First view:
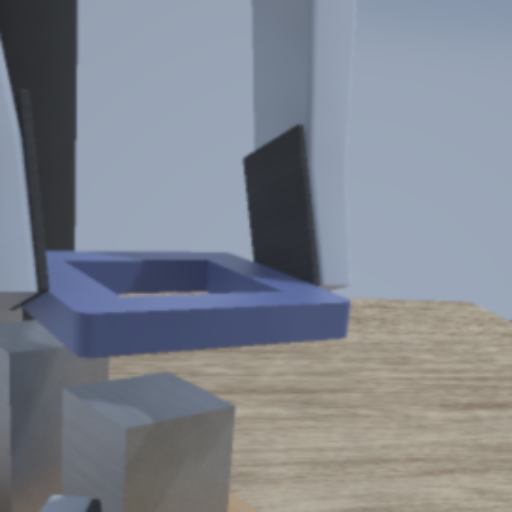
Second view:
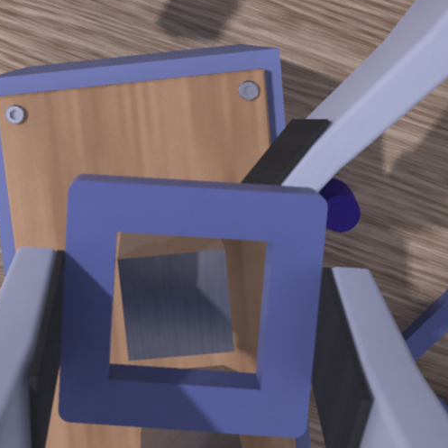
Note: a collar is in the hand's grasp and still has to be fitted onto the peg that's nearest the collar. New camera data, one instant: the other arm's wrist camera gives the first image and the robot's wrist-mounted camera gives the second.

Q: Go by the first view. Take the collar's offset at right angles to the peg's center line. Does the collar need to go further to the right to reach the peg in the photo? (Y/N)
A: N

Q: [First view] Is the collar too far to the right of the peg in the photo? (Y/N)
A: Y

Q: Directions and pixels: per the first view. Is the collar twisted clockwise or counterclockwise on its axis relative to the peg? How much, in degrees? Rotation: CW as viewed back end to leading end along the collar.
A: clockwise, 9 deg

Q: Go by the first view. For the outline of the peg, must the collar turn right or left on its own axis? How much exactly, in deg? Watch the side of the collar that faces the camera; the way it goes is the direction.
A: right, 9 deg

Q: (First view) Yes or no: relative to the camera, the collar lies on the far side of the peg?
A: No

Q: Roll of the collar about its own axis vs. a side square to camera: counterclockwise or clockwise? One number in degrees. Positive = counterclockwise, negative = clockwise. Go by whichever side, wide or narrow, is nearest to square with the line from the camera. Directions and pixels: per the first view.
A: +24

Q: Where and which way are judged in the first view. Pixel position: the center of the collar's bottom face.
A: [169, 311]

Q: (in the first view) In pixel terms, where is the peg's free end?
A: [149, 396]

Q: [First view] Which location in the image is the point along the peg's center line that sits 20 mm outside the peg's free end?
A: [152, 300]

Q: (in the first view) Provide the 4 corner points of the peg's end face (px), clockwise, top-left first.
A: [62, 387], [168, 371], [235, 405], [125, 428]

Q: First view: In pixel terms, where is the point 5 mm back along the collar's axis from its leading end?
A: [170, 285]

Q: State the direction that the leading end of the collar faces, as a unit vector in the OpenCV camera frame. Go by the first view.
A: [-0.11, 0.95, 0.29]

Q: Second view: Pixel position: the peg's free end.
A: [176, 305]

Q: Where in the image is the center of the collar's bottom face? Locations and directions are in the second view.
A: [187, 298]

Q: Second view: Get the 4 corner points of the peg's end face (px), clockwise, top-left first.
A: [117, 259], [224, 249], [234, 351], [128, 360]

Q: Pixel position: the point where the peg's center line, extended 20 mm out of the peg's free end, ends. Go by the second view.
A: [179, 343]

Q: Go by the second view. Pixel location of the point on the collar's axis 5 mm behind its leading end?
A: [188, 308]

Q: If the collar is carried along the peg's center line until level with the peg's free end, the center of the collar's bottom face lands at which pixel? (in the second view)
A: [182, 265]

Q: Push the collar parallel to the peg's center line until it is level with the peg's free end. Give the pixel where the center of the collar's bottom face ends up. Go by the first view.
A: [164, 413]

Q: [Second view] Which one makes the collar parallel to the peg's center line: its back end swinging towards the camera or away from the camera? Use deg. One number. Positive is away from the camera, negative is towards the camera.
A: 0
